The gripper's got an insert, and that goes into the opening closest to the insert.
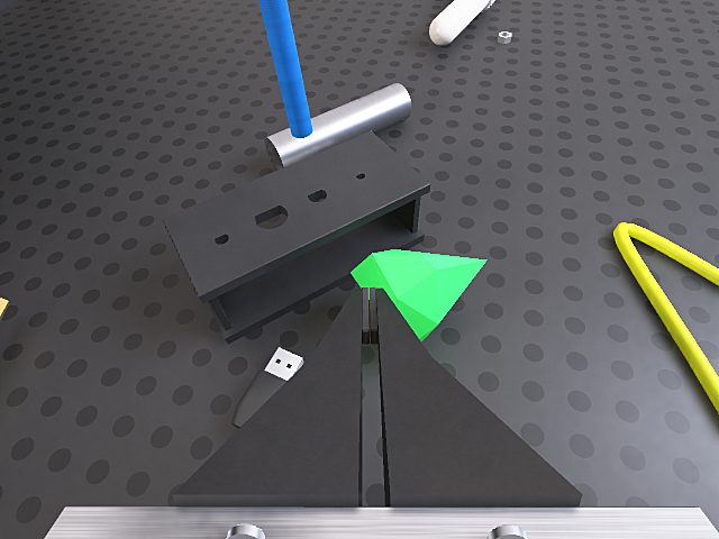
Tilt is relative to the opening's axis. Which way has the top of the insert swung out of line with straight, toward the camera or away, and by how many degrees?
Away from the camera, 4.9°
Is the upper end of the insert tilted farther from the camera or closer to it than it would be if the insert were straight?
farther
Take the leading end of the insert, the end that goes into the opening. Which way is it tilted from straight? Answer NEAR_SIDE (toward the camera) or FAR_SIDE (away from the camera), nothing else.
NEAR_SIDE
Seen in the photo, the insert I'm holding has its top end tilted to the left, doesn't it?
Yes
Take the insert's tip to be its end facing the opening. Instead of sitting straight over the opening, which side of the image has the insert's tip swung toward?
Right
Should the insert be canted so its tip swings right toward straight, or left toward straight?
Left
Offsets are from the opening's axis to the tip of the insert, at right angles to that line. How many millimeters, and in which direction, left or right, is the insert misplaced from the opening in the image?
2 mm, left
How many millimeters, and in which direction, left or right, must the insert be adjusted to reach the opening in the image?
2 mm, right
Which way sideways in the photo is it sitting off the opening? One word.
left
